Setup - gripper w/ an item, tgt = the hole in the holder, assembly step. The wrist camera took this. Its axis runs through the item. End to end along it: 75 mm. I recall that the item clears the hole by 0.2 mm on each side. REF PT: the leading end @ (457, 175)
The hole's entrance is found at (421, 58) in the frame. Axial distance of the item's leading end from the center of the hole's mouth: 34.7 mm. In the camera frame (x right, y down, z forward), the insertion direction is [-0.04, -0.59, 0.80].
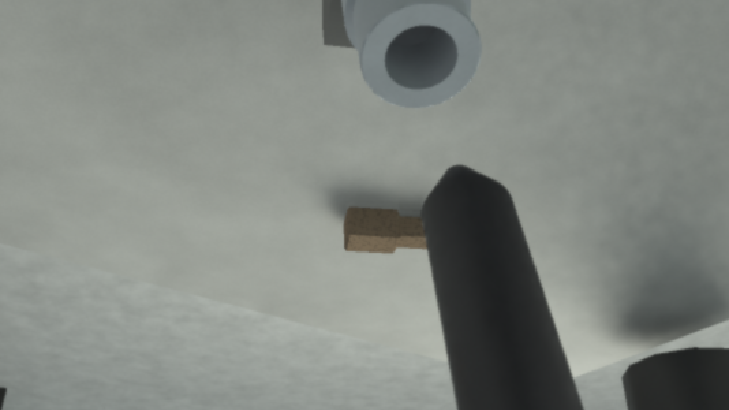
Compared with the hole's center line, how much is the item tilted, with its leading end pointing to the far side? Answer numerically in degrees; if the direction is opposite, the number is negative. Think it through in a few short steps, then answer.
Leading end at (457, 175)
30 mm back along its center line: (492, 310)
If it were straight, that would be at (497, 306)
The difference has a component of 2.1 px to the far side
At about 4.56 px/mm, that's 2.1 / 4.56 = 0.5 mm
Its tail end leans asin(0.5 / 30) = 1° that way, so its leading end points to the near side
Final answer: -1

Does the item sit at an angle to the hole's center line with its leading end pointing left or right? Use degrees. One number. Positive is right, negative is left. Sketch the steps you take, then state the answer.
Leading end at (457, 175)
30 mm back along its center line: (492, 310)
If it were straight, that would be at (497, 306)
The difference has a component of 5.8 px left
At about 7.09 px/mm, that's 5.8 / 7.09 = 0.8 mm
Its tail end leans asin(0.8 / 30) = 2° that way, so its leading end points right
Final answer: 2

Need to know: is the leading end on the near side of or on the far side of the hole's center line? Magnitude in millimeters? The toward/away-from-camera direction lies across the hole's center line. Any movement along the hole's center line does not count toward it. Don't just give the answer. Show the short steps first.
Leading end at (457, 175), hole at (421, 58)
Gap along the axis ≈ 34.7 mm
Pushed straight in, it lands at (426, 74)
Its miss has a component of 16.7 px to the far side
Scale that way ≈ 4.01 px/mm
Offset = 16.7 / 4.01 = 4.2 mm
Final answer: Far side, 4.2 mm

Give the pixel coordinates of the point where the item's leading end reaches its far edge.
(460, 184)

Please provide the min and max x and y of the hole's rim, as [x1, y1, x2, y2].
[384, 25, 457, 89]

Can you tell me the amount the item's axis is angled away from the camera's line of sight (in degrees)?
42 degrees

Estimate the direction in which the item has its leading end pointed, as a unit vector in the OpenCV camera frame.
[-0.02, -0.61, 0.79]
